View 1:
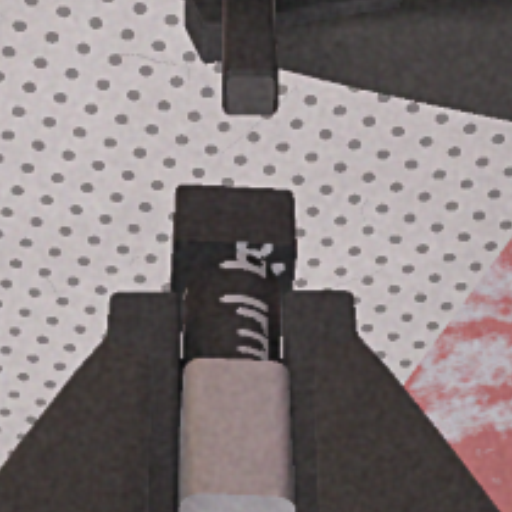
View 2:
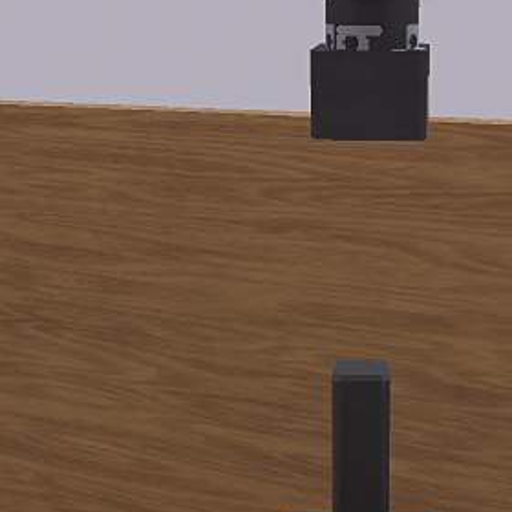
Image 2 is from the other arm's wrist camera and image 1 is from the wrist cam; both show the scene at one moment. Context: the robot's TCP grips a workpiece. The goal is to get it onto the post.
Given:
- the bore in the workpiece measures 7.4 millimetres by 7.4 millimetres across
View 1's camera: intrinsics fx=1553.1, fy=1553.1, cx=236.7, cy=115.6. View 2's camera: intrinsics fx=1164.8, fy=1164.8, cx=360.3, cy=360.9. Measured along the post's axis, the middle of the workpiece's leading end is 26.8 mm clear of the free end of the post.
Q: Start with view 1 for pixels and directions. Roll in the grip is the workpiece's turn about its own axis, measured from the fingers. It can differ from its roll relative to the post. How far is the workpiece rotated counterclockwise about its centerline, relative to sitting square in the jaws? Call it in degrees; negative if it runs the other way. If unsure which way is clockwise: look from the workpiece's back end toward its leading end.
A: -4
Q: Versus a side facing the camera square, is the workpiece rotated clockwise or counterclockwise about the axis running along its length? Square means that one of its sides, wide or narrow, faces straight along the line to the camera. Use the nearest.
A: clockwise
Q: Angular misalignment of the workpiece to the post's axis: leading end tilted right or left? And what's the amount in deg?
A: 0°
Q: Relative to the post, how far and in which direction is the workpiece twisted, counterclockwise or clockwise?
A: It's twisted 4° clockwise.
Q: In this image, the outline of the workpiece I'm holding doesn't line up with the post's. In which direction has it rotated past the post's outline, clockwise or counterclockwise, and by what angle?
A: Clockwise, 4°.
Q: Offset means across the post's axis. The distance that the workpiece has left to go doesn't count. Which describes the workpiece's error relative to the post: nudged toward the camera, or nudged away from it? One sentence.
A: It's nudged toward the camera.
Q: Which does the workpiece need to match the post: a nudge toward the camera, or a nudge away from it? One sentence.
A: It needs a nudge away from the camera.
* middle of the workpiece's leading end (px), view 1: (231, 230)
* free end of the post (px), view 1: (250, 96)
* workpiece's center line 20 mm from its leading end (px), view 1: (232, 364)
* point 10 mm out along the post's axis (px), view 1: (251, 145)
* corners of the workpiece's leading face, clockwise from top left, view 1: (175, 181), (295, 187), (284, 277), (170, 272)
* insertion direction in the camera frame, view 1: [-0.01, -0.58, 0.81]
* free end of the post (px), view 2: (360, 366)
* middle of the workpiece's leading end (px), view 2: (371, 133)
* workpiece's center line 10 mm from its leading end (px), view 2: (372, 40)
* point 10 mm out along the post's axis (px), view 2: (360, 284)
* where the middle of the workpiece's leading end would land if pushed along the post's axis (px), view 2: (371, 359)
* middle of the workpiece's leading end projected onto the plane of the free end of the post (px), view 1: (230, 87)
